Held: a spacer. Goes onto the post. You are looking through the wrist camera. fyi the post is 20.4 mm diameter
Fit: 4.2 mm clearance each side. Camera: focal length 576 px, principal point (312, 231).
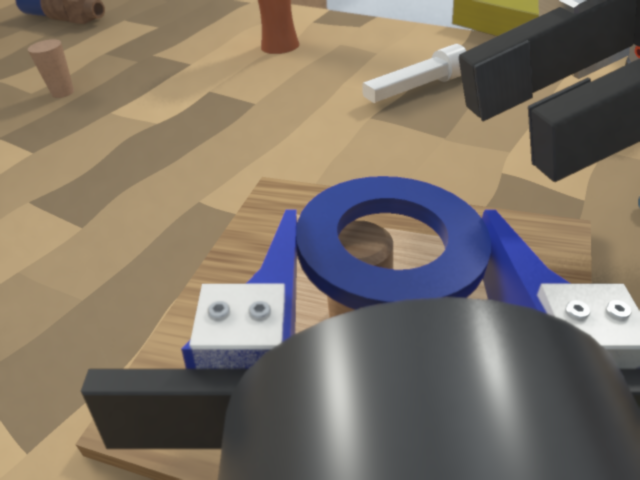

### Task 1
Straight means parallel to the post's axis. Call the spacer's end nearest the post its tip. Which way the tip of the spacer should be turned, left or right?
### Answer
It should be turned to the right.

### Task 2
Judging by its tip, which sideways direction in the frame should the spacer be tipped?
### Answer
Right

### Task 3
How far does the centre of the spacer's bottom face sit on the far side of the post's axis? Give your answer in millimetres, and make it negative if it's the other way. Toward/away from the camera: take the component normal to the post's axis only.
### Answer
-8.2

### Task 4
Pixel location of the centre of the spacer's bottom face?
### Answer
(390, 246)

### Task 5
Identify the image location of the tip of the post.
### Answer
(357, 238)

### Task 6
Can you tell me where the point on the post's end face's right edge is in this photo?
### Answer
(386, 237)

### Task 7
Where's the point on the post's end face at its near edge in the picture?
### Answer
(357, 258)

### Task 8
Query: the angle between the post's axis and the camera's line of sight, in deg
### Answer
49.1°

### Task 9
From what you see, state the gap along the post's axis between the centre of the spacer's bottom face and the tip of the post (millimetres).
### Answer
3.8 mm

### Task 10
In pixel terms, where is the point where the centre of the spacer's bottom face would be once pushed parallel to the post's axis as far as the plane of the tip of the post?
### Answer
(390, 257)

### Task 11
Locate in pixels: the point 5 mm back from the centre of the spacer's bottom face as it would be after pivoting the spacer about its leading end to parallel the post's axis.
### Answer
(390, 232)
